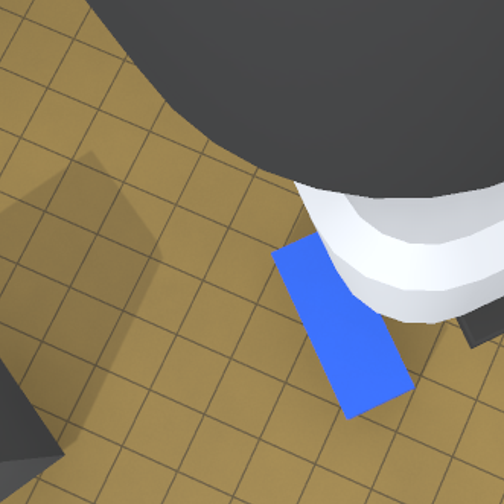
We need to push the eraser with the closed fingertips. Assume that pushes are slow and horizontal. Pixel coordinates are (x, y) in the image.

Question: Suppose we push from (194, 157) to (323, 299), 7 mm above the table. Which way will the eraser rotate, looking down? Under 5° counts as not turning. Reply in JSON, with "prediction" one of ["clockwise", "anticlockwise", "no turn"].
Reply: {"prediction": "no turn"}
